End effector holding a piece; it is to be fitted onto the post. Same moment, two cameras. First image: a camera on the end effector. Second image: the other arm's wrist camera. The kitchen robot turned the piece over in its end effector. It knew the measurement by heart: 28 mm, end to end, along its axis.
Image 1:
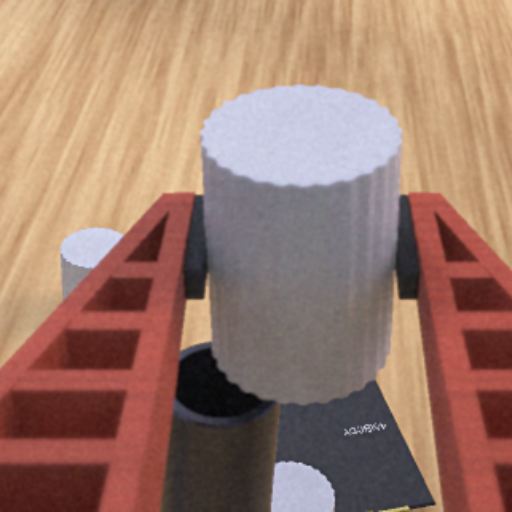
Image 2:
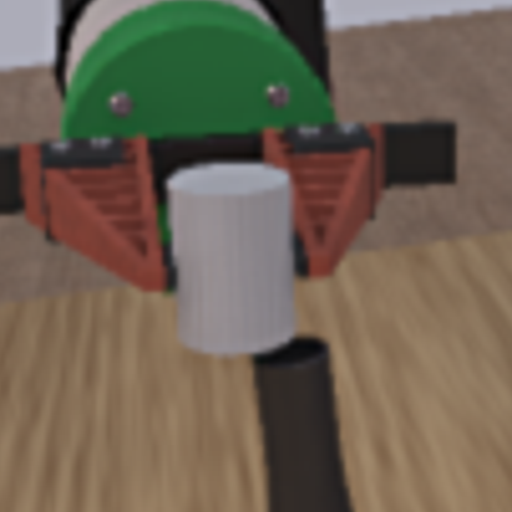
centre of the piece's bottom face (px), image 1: (301, 340)
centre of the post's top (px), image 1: (220, 380)
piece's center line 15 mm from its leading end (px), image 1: (301, 236)
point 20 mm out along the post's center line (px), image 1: (227, 244)
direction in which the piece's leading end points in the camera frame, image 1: [0.00, 0.87, 0.50]
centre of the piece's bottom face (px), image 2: (237, 333)
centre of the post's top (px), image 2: (290, 350)
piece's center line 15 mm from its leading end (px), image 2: (233, 253)
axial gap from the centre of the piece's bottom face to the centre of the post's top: 6 mm
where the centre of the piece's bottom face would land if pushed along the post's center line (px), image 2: (241, 361)
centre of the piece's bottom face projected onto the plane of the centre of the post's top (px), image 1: (297, 375)
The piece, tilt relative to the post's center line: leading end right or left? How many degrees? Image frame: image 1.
right, 4°
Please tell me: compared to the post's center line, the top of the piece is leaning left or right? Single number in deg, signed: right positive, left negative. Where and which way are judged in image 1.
-4
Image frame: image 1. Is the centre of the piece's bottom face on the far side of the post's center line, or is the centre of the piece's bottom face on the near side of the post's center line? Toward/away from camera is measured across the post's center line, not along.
far side
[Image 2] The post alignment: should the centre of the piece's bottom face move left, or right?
right
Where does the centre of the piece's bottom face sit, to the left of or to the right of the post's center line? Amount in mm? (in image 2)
left, 9 mm
